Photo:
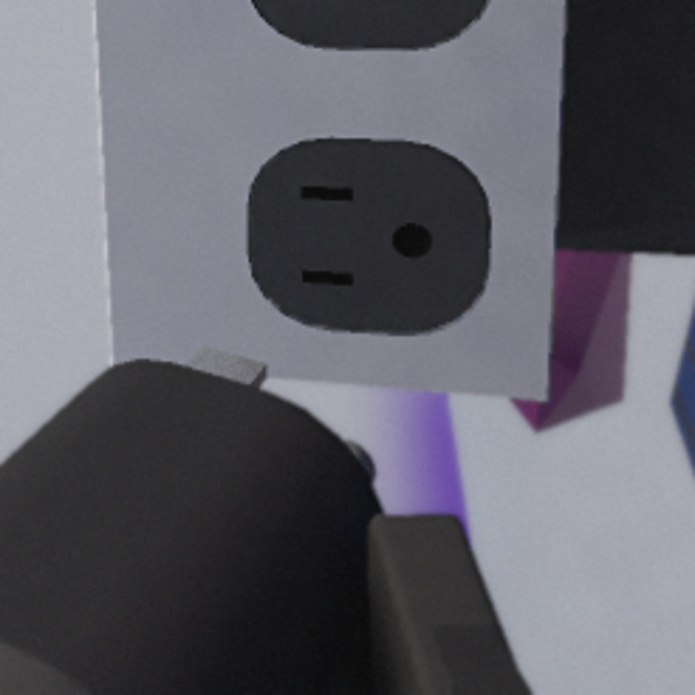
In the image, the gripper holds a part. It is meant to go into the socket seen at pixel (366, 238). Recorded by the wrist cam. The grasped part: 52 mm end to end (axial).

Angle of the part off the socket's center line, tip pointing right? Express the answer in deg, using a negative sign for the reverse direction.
18.8
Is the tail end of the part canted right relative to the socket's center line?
No
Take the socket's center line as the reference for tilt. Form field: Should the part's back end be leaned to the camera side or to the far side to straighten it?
The back end should be leaned 12.7° to the far side.
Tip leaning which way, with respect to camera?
Away from the camera.
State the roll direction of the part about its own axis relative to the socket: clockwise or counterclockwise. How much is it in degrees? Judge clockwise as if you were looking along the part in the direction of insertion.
0.0°
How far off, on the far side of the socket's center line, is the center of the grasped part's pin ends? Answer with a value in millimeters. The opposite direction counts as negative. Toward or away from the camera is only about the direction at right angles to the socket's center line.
-10.4
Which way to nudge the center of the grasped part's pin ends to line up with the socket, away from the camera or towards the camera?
Away
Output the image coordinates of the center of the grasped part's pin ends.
[287, 442]
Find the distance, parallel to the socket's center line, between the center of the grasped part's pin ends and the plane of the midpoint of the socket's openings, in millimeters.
50.9 mm
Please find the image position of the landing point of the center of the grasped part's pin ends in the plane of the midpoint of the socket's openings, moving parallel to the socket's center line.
[278, 170]
